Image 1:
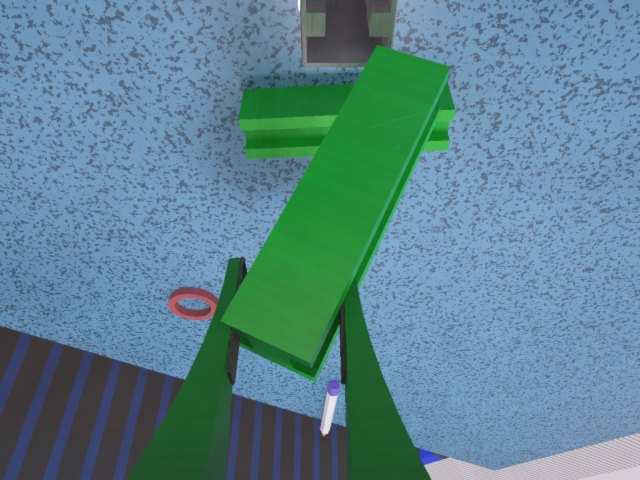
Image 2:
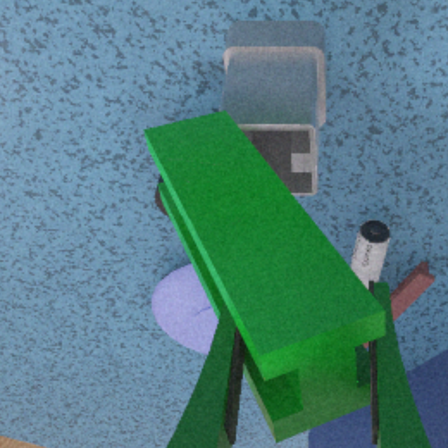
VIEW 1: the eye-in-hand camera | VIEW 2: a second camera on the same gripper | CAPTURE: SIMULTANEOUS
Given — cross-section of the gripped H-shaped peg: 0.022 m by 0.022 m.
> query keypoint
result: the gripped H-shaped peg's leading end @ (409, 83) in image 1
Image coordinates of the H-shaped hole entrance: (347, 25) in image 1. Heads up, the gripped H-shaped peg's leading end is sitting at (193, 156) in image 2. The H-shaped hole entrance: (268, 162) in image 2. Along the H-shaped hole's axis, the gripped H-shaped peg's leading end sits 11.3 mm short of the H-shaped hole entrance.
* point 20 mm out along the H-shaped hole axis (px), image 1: (350, 61)
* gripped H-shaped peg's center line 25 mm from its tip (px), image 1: (377, 144)
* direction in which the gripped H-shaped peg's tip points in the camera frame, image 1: [0.43, -0.82, 0.38]
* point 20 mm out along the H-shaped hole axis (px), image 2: (263, 211)
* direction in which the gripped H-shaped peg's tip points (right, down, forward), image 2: [-0.43, -0.53, 0.73]
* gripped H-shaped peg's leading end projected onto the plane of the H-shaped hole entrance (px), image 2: (199, 130)
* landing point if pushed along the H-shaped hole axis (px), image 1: (405, 62)

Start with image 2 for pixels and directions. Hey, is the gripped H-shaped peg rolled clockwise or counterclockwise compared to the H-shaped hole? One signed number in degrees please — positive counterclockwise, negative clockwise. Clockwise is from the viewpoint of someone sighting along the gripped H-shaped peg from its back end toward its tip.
0

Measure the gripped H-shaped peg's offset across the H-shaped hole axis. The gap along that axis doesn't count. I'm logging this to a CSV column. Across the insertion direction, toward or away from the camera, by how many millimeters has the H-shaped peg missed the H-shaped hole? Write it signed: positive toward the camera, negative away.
7.5

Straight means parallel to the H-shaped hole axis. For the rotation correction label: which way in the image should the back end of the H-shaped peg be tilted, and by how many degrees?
Left, 21°

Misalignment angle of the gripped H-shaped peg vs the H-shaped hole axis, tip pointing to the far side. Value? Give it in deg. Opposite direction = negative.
20

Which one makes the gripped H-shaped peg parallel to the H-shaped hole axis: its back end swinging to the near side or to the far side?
far side

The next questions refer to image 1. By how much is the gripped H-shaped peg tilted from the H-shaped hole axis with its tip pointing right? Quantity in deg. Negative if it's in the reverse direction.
28

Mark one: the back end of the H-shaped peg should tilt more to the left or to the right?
right

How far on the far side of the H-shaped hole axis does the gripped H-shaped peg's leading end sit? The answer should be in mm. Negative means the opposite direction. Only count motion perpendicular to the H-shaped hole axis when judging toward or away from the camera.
16.2

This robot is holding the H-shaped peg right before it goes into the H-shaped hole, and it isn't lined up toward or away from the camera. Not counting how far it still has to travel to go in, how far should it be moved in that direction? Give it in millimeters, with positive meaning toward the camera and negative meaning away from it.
+16.2 mm
